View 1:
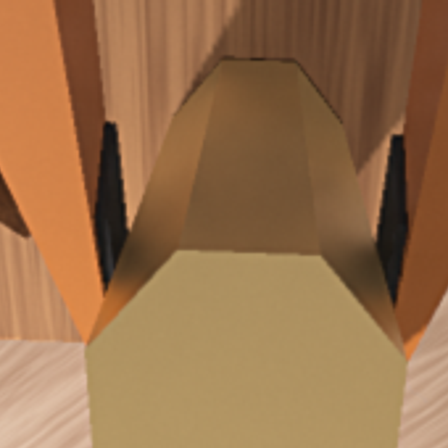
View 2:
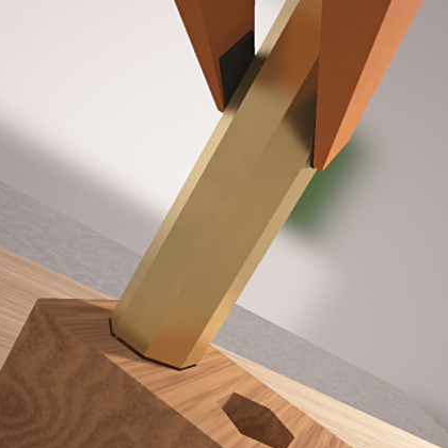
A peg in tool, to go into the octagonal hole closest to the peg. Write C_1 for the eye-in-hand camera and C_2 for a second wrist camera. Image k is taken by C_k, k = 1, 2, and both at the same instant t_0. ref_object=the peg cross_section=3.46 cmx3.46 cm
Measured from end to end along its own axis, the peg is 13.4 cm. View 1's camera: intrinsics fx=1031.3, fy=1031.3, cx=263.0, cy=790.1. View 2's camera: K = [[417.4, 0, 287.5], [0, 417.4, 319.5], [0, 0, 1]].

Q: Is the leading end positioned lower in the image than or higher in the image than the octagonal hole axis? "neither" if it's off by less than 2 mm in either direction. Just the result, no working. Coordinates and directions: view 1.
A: neither
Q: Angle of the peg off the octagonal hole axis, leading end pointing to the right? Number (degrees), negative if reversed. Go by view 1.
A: 0
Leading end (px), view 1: (256, 161)
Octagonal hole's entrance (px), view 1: (257, 159)
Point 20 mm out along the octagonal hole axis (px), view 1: (256, 182)
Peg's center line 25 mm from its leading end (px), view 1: (255, 189)
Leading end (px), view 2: (155, 339)
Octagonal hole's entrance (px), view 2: (153, 342)
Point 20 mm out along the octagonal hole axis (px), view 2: (179, 299)
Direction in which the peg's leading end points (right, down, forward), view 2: [-0.53, 0.83, 0.16]
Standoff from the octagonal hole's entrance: 0.0014 m
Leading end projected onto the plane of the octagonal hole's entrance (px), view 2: (153, 342)
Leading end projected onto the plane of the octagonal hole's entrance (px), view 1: (256, 159)
